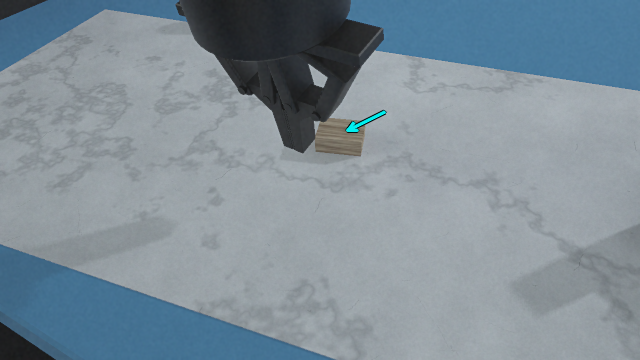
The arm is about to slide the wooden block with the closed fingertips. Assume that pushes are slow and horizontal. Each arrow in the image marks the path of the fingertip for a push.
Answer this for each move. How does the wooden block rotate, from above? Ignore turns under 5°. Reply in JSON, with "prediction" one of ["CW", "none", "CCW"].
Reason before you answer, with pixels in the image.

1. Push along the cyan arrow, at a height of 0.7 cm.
Center of mass: [340, 136]
Path: [384, 112] to [348, 130]
The line of the push goes through the center of mass.
The fingertip meets that side 42° from head-on, so it slides along it, and the force ends up left of the center of mass.
That turns it clockwise.
Answer: {"prediction": "CW"}
